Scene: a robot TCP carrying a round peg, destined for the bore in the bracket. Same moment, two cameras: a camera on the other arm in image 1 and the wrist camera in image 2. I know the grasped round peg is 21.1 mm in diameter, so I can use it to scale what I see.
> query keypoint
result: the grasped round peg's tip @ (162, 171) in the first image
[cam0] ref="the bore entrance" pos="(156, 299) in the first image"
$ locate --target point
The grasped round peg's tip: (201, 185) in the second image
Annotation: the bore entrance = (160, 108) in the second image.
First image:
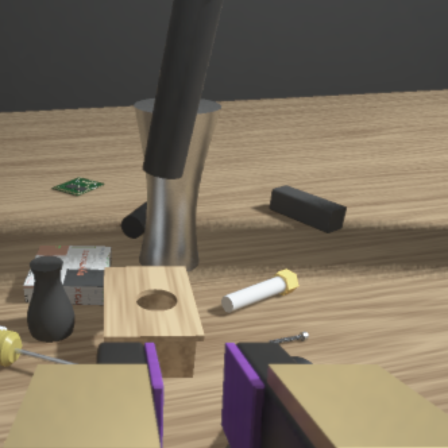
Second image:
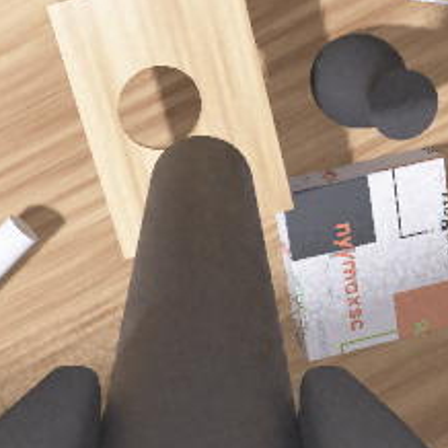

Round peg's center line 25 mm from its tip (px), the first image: (172, 121)
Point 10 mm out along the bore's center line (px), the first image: (157, 285)
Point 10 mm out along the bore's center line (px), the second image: (164, 115)
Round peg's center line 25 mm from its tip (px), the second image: (201, 226)
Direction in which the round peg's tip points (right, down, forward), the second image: [-0.02, -0.28, 0.96]
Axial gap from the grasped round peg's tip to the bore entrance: 77 mm
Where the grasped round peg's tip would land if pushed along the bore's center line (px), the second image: (159, 108)
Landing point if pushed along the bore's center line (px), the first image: (156, 299)
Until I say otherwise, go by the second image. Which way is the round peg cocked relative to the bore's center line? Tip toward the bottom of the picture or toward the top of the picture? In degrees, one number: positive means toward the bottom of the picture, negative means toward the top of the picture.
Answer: 0
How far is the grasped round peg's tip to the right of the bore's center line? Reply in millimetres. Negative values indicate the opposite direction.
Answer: 0
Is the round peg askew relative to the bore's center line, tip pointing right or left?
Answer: Right
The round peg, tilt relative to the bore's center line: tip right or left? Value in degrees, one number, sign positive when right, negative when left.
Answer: 9
